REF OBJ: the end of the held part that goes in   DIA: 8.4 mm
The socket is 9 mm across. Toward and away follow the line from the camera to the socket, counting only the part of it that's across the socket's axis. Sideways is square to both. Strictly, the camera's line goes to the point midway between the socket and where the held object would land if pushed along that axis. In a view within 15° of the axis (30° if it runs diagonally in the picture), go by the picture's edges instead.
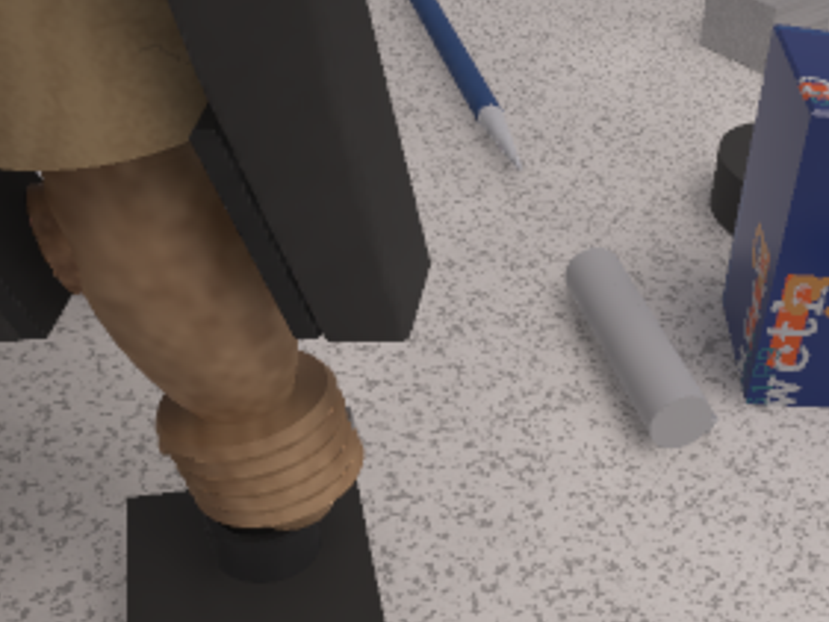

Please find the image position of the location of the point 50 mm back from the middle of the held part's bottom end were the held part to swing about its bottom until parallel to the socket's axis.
x=203, y=60
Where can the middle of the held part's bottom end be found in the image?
x=297, y=505
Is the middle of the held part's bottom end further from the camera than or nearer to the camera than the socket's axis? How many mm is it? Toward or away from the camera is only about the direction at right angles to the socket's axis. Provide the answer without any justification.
Nearer, 2 mm
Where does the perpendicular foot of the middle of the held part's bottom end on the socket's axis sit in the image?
x=256, y=497
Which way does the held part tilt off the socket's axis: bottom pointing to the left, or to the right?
Right
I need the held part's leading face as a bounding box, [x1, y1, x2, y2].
[261, 481, 333, 529]
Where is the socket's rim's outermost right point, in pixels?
x=300, y=500
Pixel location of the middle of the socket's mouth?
x=258, y=507
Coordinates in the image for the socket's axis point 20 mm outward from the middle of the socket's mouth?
x=223, y=369
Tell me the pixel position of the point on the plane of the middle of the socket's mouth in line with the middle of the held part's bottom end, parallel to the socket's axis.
x=299, y=515
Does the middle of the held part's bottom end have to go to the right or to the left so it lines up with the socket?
Left
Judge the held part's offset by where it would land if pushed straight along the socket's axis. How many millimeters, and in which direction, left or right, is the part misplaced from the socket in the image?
4 mm, right
